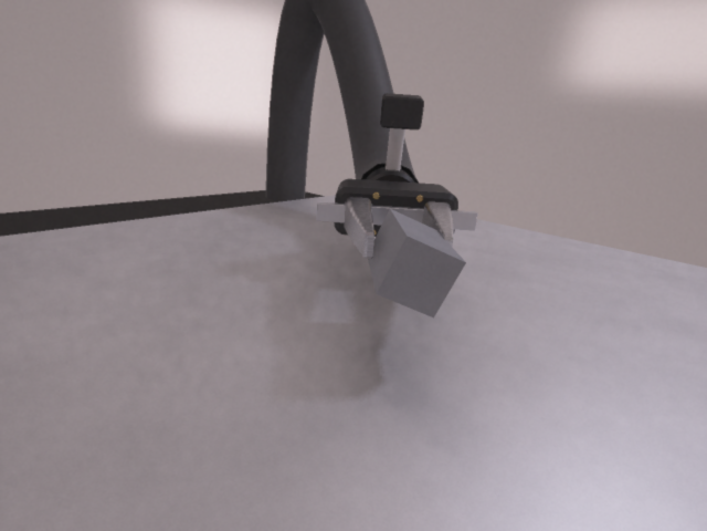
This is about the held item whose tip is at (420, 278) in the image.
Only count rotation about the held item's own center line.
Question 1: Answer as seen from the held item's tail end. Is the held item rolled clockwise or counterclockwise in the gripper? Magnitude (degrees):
22 degrees counterclockwise
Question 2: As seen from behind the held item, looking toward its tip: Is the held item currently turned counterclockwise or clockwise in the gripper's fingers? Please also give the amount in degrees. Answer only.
22 degrees counterclockwise
